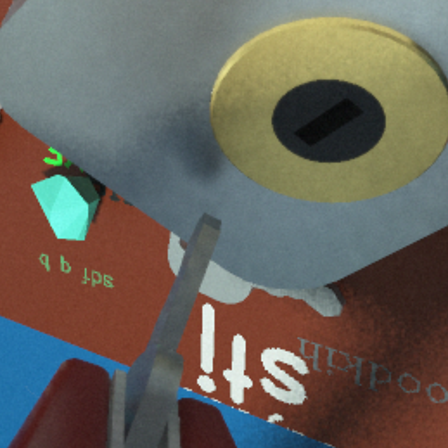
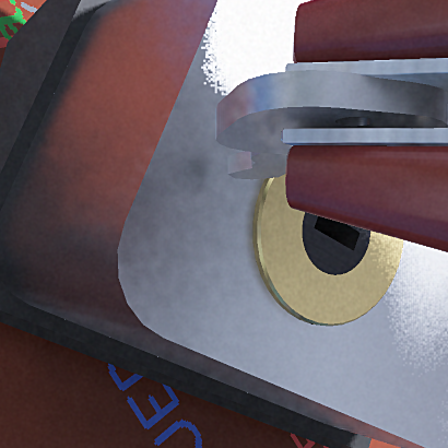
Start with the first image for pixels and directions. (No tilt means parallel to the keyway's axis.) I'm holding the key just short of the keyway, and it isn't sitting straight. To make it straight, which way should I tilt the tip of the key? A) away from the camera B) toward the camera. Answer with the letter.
A
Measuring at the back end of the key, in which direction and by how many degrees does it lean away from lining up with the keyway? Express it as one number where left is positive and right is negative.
+12°
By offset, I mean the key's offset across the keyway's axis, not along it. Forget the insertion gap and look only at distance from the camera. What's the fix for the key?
Move it toward the camera.
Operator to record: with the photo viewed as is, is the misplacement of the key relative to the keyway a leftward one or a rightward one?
Leftward
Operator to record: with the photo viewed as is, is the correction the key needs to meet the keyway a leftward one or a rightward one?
Rightward
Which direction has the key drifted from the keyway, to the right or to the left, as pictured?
It has drifted to the left.
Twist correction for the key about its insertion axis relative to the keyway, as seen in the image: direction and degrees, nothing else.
clockwise 21°
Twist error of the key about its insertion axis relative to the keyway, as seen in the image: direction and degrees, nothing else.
counterclockwise 21°
